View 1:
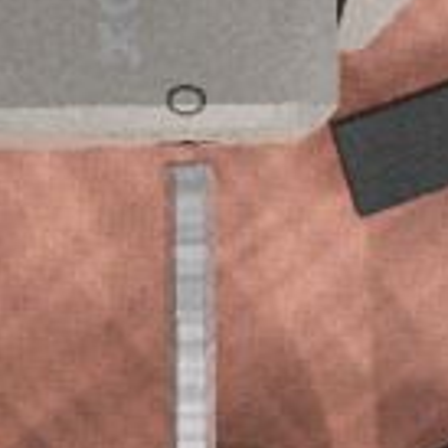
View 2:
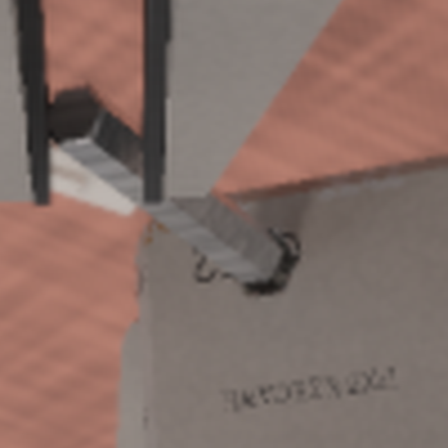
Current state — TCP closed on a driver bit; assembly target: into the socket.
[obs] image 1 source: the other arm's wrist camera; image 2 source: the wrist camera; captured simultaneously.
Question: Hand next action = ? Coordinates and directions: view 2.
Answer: It's lined up and straight, so guide it straight in.
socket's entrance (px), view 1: [187, 143]
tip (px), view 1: [187, 162]
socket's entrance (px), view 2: [263, 262]
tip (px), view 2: [256, 257]
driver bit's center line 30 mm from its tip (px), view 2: [114, 147]
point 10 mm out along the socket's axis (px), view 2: [221, 230]
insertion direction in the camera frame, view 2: [0.39, 0.15, 0.91]
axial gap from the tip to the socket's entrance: 1.8 mm
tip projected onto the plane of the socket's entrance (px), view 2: [263, 262]
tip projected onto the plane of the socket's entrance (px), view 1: [187, 143]
